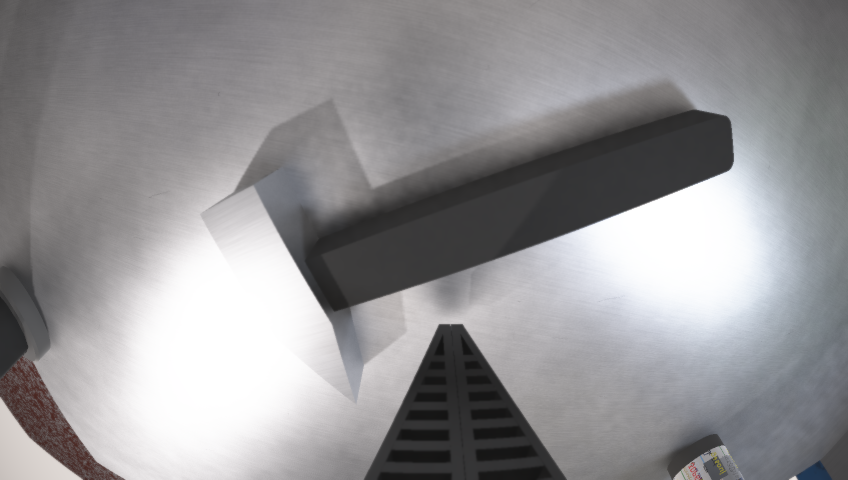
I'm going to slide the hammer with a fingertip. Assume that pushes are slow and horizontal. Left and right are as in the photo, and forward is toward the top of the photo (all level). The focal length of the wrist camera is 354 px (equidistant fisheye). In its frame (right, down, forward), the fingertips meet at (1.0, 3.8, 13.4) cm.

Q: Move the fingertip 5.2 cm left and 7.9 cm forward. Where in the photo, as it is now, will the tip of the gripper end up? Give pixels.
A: (289, 130)

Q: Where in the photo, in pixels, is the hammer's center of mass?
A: (314, 273)

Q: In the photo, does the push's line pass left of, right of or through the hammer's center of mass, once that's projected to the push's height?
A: Right of it

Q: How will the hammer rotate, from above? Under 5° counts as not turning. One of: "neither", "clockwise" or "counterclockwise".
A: counterclockwise

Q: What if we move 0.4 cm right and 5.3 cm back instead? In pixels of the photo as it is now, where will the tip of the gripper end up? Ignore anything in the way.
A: (453, 419)

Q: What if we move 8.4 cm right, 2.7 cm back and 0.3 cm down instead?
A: (616, 367)
